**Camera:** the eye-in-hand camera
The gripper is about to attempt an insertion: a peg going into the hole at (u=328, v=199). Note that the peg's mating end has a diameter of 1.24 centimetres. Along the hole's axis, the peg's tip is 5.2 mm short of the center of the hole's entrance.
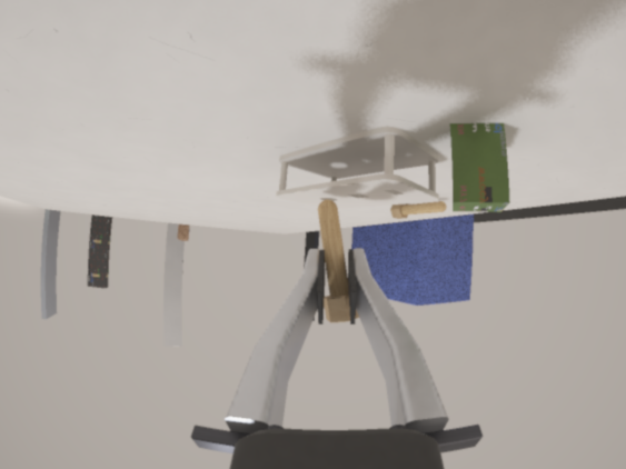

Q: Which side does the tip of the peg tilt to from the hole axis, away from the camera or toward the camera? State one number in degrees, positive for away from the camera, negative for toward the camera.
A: 0
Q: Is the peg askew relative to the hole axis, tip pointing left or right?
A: left
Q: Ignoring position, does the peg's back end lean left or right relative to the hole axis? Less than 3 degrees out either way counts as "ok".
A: right
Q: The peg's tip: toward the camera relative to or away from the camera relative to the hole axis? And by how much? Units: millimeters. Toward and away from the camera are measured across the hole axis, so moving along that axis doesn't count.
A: Unclear from this view: probably between 34 mm toward and 15 mm toward. A closer look or another angle would help.
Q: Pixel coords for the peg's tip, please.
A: (326, 199)
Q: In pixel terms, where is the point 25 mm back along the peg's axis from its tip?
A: (332, 240)
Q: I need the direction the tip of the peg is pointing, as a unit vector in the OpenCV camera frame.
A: [-0.14, -0.98, 0.10]
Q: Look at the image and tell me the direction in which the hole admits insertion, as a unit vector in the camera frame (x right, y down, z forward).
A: [0.06, -0.99, 0.10]
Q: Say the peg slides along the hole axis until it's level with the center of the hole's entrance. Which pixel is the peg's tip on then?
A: (326, 191)
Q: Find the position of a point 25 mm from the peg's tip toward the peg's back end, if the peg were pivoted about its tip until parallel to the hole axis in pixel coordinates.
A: (323, 240)
